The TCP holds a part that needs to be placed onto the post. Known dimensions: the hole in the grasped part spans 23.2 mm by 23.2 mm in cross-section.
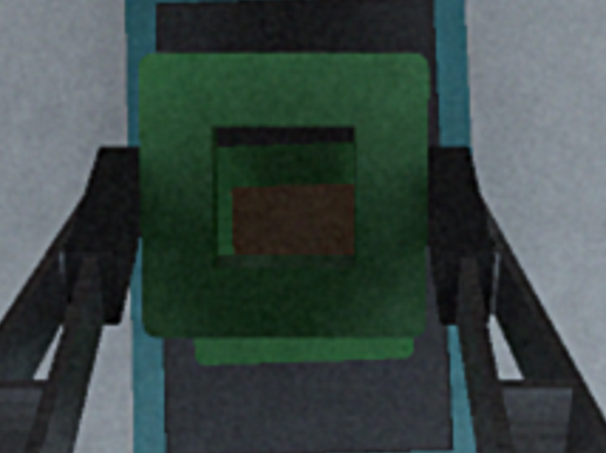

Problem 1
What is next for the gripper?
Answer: Swing the part's rear end 11.5° toward the top of the picture, pivoting on its leading end. Move the part 1.5 mm right and 10.0 mm toward the bottom of the picture. Then push it straight on.
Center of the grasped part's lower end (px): (285, 188)
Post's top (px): (296, 248)
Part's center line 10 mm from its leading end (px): (284, 196)
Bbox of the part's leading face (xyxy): [147, 51, 422, 321]
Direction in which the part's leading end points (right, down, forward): [0.00, -0.11, 0.99]
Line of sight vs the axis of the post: 1.8°

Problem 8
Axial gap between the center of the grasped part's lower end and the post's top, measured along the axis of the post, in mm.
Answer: Unclear when looking along the axis: probably 5 to 28 mm. A look from the side would help.
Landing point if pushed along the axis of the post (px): (287, 192)
